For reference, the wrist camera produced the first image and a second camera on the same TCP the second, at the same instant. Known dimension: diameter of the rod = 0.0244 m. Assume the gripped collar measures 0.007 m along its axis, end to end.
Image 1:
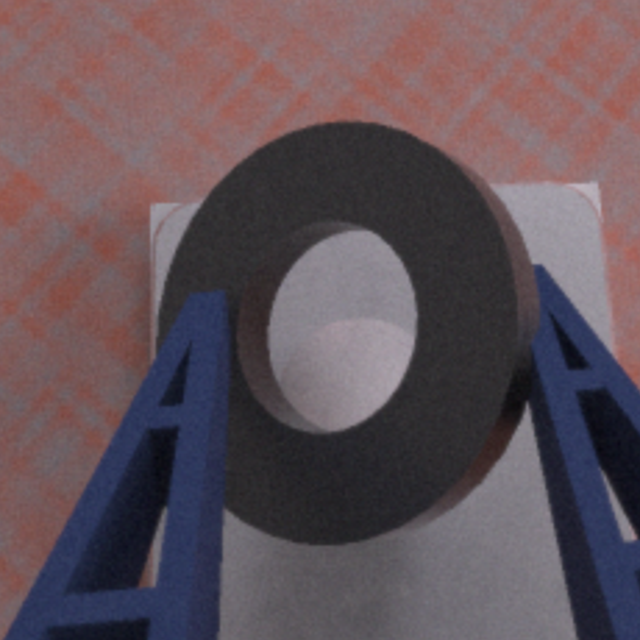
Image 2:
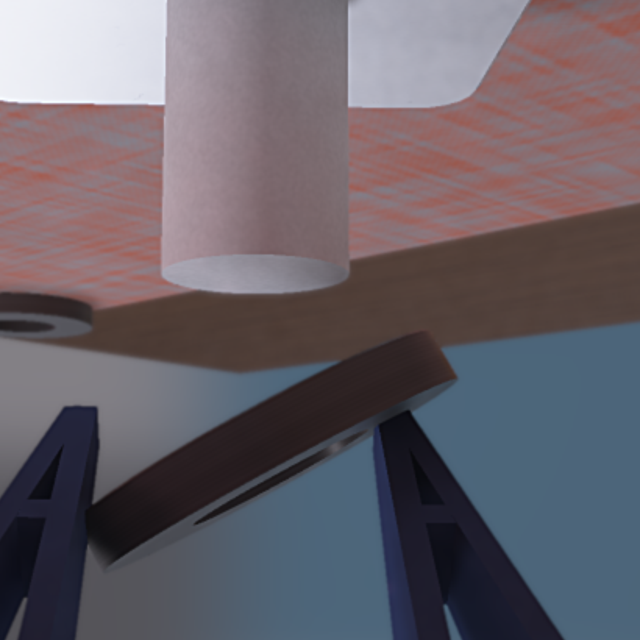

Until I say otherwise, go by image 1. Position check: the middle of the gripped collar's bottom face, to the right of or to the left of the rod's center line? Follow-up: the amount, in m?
0.0008 m left
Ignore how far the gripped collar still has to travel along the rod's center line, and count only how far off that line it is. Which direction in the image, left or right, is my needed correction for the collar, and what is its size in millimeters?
Right, 0.8 mm
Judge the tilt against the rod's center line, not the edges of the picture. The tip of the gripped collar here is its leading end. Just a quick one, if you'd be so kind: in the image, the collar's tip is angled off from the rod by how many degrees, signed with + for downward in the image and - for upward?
-3°
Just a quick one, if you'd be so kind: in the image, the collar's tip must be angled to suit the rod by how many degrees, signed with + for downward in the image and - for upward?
+3°
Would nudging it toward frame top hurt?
Yes
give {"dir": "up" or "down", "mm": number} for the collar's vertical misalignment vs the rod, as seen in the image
{"dir": "up", "mm": 7.4}
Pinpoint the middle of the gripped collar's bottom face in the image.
(352, 330)
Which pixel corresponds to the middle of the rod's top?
(360, 402)
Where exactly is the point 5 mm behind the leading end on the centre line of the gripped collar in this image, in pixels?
(333, 326)
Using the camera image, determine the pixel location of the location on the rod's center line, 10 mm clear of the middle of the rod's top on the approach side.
(359, 394)
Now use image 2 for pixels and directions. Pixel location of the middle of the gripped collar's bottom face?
(254, 428)
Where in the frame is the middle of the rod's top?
(255, 275)
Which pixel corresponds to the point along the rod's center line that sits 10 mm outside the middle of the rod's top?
(254, 351)
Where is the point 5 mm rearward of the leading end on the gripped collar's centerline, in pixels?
(272, 461)
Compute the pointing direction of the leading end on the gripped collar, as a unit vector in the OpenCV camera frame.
[-0.47, -0.86, 0.18]
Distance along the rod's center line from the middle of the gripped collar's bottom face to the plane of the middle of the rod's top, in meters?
0.0192 m
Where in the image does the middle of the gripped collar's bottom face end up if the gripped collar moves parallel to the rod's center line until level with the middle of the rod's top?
(255, 286)
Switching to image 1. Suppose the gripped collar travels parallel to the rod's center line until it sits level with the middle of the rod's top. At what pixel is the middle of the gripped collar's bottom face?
(355, 351)
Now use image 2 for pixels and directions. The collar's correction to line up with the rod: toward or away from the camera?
Toward
